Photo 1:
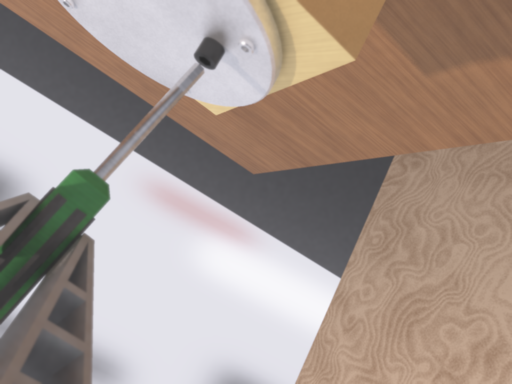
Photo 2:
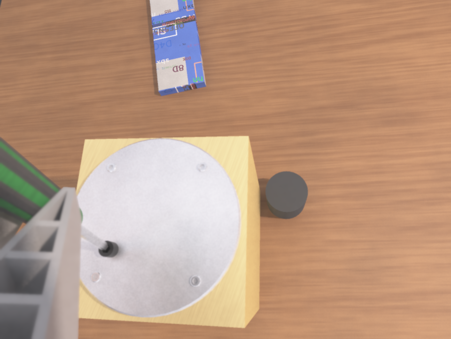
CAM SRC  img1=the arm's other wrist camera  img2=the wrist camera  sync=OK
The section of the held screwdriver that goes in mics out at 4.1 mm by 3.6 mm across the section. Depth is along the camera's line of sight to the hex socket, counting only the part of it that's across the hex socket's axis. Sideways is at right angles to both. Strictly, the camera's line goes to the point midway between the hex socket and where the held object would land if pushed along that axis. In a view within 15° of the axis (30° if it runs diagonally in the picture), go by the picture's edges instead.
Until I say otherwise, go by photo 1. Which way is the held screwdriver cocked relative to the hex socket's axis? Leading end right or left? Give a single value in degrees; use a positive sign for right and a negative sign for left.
10

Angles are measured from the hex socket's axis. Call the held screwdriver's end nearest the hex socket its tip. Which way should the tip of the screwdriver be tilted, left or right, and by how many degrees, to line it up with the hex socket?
Left, 10 degrees

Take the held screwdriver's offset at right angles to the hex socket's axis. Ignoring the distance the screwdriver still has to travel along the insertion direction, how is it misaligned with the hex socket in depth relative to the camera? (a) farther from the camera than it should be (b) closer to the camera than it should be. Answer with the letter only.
a

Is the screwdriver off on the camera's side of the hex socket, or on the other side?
the other side

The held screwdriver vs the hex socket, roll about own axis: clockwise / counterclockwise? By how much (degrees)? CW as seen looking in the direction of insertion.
Unclear from this view: somewhere between 8° clockwise and 19° counterclockwise. A closer look or another angle would help.

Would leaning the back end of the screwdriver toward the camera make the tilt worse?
No
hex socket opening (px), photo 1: (204, 61)
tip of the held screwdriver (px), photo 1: (200, 67)
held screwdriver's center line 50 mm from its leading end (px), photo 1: (87, 189)
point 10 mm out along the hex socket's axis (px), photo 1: (189, 86)
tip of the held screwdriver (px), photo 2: (104, 246)
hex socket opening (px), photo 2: (105, 248)
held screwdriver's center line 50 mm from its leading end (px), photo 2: (62, 218)
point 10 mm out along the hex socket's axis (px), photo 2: (95, 246)
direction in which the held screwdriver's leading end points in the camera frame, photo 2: [-0.02, 0.40, 0.92]
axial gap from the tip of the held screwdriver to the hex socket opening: 2 mm
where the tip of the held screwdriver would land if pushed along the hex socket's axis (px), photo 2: (106, 246)
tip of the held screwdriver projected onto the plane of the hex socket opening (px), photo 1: (203, 61)
